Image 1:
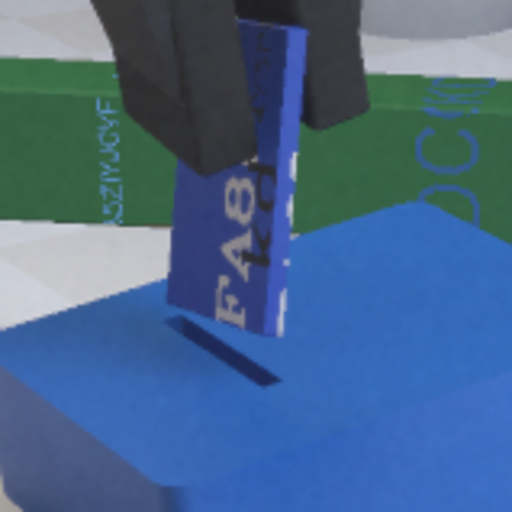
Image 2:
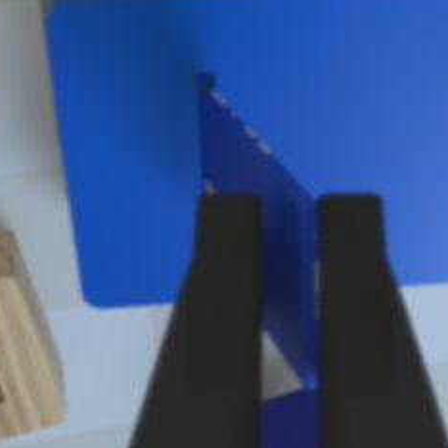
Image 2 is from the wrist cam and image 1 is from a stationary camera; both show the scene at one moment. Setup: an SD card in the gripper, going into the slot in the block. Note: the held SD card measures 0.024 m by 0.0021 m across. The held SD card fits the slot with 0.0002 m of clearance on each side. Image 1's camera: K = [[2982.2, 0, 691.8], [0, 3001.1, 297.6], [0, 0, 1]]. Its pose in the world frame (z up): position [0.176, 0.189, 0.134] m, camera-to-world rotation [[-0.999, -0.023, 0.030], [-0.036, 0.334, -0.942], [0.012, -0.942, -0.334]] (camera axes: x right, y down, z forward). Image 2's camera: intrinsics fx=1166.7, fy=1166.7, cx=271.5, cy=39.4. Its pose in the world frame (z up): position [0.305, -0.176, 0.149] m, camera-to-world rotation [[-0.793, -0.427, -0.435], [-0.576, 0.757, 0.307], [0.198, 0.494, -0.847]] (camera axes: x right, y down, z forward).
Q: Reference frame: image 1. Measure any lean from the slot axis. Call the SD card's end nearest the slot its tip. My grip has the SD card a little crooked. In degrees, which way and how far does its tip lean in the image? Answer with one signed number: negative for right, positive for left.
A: 13°
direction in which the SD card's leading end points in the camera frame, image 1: [-0.10, 0.99, 0.11]
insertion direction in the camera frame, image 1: [0.08, 0.92, 0.39]
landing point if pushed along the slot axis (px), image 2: (210, 156)
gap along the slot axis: 3.9 mm
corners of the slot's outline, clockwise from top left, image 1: (160, 320), (181, 314), (283, 380), (262, 387)
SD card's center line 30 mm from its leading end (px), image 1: (244, 39)

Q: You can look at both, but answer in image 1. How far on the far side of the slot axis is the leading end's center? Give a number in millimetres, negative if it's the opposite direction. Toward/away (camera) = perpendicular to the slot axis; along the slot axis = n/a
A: -1.2

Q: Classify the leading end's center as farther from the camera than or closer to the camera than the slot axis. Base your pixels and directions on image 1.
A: closer
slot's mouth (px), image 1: (220, 349)

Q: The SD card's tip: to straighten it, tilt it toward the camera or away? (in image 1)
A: Away, by 15°.

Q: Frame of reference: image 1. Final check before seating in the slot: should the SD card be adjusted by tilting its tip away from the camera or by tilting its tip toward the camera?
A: It should be adjusted by tilting its tip 15° away from the camera.
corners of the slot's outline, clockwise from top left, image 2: (195, 72), (214, 71), (222, 218), (204, 219)
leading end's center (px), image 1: (222, 320)
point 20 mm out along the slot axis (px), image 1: (193, 176)
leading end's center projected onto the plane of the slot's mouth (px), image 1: (227, 353)
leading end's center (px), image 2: (211, 173)
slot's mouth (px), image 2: (209, 148)
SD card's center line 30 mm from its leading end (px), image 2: (304, 290)
